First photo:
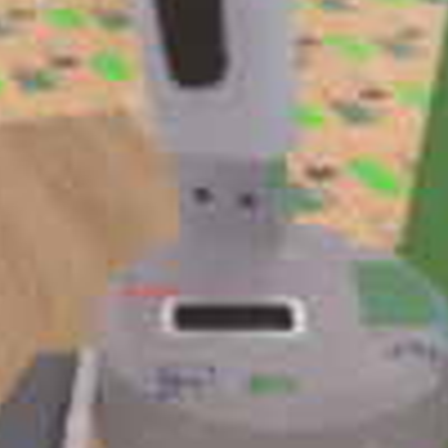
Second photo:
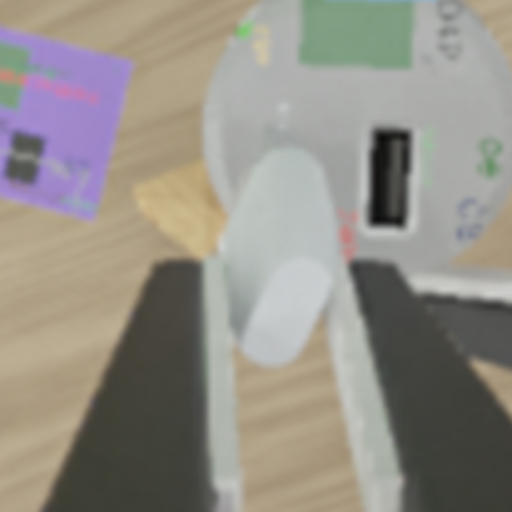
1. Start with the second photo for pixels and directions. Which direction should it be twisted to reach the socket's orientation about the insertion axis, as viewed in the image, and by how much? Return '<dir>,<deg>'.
counterclockwise,22
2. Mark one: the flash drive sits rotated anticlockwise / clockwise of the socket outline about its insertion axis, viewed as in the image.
clockwise
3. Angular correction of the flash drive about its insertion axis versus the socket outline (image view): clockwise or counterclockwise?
counterclockwise
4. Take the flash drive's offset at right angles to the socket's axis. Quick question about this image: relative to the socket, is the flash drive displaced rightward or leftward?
It's displaced leftward.
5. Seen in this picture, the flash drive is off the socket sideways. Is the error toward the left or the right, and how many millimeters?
Toward the left, 15 mm
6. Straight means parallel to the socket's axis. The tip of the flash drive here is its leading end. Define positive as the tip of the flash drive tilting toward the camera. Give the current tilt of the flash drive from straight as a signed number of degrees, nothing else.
7
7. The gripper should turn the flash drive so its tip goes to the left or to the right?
So the tip goes to the right.
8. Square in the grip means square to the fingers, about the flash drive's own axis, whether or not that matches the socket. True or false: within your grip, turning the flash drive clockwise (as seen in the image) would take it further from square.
True
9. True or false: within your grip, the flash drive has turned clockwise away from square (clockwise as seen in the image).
True
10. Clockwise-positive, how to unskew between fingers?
-22°
